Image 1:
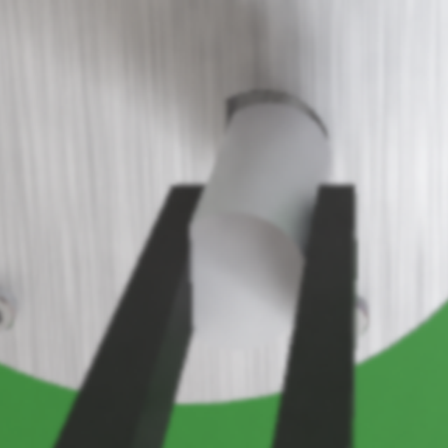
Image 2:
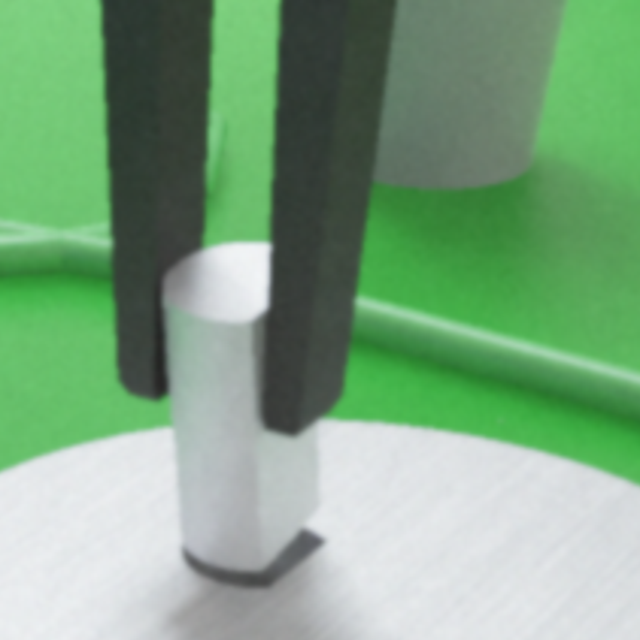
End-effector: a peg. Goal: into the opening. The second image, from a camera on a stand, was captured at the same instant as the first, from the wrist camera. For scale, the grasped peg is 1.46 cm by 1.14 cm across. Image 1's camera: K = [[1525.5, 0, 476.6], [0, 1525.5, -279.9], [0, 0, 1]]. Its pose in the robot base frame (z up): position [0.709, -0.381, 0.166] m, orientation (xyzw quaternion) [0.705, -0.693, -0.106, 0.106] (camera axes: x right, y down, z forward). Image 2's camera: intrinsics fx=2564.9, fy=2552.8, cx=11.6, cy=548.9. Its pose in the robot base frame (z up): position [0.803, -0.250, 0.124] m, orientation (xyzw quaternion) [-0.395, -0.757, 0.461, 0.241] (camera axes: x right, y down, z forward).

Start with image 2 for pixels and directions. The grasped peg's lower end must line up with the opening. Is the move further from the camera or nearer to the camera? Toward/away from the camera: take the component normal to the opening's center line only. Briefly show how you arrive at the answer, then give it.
Image 2: leading end at (254, 527), opening at (258, 552)
Image 1: leading end at (270, 162), opening at (264, 146)
Let g be the gap along the axis, d the offset away from image 2's camera, and s the offset to the right in image 2
s ≈ -0.5 mm
In image 2 it looks 2.4 mm out along the axis: 0.89 g + 0.46 d = 2.4
In image 1 it looks 1.0 mm across the axis (right is positive): 0.67 d - 0.74 s = 1.0
Solving: g = 2.2 mm, d = 0.9 mm
=> nearer
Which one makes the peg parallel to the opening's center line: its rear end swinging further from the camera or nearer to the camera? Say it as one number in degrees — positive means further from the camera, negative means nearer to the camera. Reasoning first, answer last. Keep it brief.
If it were straight, the peg would be seen about 63° from end-on
It's seen about 56° from end-on
Its rear end leans 63 - 56 = 7° nearer to the camera, so its leading end points further from the camera
=> 7
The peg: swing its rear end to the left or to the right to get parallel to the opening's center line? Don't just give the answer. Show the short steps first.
Leading end at (254, 527)
20 mm back along its center line: (245, 351)
If it were straight, that would be at (263, 338)
The difference has a component of 17.0 px to the left
At about 10.74 px/mm, that's 17.0 / 10.74 = 1.6 mm
Its rear end leans asin(1.6 / 20) = 5° that way, so its leading end points to the right
=> right
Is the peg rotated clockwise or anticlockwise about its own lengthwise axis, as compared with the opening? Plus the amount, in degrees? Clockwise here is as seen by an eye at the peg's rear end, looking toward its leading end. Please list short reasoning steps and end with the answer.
Across its leading end, its midline runs from (203, 513) to (306, 542)
Matched to the opening, that would run from (204, 513) to (305, 542)
So it's rolled about 1° anticlockwise
=> 1° anticlockwise
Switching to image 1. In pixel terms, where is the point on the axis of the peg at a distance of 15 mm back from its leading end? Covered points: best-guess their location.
(252, 222)
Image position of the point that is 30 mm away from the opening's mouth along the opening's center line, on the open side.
(223, 317)
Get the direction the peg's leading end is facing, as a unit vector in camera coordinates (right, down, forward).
[-0.01, -0.15, 0.99]
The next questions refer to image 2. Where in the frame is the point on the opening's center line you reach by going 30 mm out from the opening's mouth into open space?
(272, 264)
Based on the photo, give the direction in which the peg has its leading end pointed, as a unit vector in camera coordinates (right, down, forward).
[0.09, 0.82, 0.56]
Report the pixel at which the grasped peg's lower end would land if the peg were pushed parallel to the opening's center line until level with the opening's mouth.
(253, 547)
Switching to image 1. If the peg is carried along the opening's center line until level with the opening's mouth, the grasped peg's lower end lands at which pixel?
(272, 151)
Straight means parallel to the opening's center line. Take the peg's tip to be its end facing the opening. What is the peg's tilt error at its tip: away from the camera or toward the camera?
The tip is off by 9° away from the camera.
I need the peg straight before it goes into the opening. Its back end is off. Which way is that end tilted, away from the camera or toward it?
Toward the camera.
